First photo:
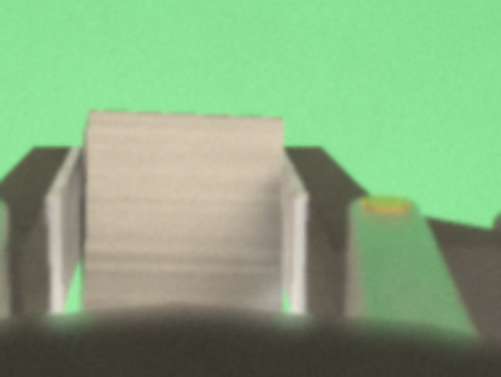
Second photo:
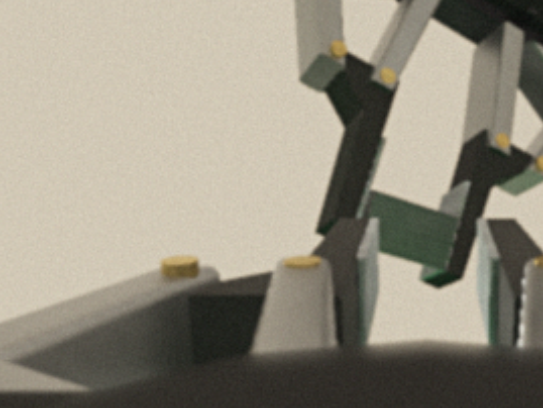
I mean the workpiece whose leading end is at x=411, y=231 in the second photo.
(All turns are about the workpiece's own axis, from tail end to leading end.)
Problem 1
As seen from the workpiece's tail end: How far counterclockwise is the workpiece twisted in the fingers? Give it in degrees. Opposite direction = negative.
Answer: -8

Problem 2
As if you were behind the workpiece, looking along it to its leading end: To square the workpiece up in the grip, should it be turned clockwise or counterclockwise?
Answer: counterclockwise

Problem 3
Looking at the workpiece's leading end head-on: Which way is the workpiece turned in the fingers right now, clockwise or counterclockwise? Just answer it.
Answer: counterclockwise

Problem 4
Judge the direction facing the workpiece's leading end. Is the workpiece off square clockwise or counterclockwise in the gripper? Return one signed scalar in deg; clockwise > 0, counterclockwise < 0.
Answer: -8
